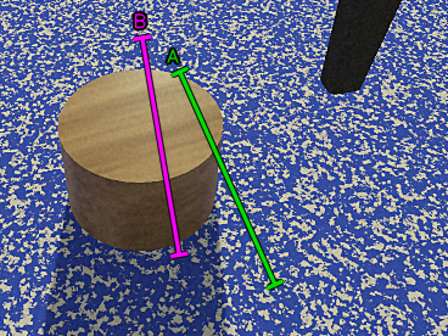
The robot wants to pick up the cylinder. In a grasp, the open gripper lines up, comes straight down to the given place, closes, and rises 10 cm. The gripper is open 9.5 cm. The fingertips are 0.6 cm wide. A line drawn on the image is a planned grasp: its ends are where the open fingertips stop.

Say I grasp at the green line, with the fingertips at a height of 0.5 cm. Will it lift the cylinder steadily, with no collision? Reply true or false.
false
